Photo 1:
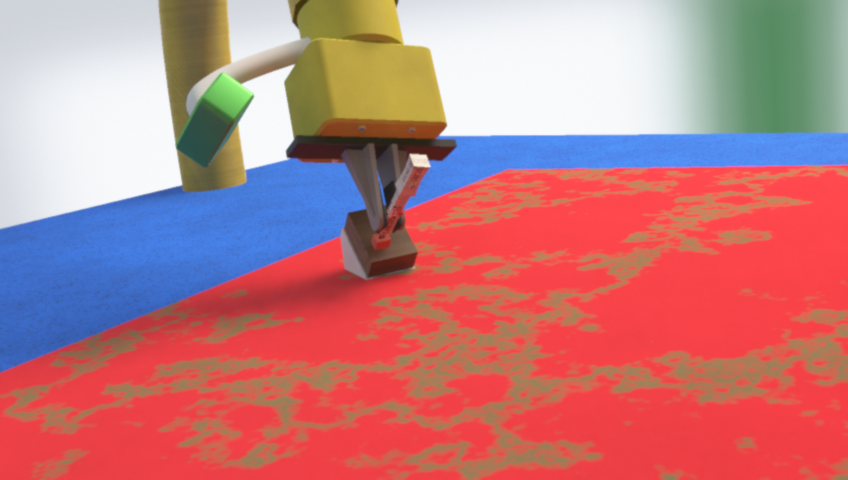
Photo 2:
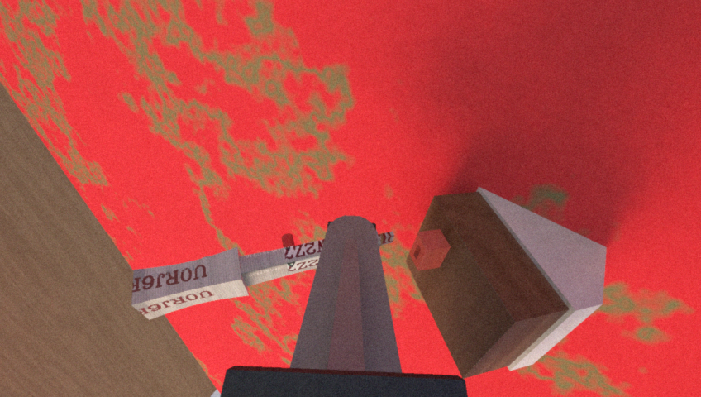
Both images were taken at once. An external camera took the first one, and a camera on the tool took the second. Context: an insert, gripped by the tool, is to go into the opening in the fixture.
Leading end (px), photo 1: (381, 235)
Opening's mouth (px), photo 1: (382, 237)
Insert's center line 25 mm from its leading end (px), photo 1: (395, 209)
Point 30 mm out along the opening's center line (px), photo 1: (390, 206)
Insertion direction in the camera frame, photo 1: [-0.20, 0.62, 0.76]
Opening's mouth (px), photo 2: (417, 251)
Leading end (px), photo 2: (392, 236)
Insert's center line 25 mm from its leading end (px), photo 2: (307, 256)
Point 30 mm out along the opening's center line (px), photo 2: (317, 266)
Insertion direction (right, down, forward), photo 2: [0.94, -0.08, 0.32]
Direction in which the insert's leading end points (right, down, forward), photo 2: [0.96, -0.20, 0.19]
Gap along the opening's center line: 7.2 mm
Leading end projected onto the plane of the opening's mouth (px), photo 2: (414, 234)
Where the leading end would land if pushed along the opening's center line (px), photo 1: (379, 243)

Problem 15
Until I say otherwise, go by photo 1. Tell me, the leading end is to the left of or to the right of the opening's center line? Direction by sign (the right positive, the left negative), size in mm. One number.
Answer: -0.5

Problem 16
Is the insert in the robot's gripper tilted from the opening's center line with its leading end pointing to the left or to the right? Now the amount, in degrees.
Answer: 9 degrees left

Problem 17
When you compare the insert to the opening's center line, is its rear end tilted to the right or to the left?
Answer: Right

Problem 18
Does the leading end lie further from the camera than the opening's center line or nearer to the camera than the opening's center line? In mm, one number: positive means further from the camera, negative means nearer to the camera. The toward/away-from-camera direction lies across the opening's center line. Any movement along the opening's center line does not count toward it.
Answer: -5.2

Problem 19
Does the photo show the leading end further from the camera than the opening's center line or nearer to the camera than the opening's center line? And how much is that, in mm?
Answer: 5.2 mm nearer

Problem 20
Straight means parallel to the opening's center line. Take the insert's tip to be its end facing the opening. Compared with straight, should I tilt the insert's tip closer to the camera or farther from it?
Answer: Farther from the camera.

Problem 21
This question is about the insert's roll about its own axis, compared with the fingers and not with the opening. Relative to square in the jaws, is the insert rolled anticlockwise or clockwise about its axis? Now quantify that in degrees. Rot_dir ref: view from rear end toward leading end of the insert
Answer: Unclear from this view: somewhere between 12 degrees clockwise and 22 degrees anticlockwise. A closer look or another angle would help.

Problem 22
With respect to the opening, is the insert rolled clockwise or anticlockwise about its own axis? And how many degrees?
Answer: Hard to tell from this view: probably between 36 degrees clockwise and 3 degrees clockwise. A closer look or another angle would help.
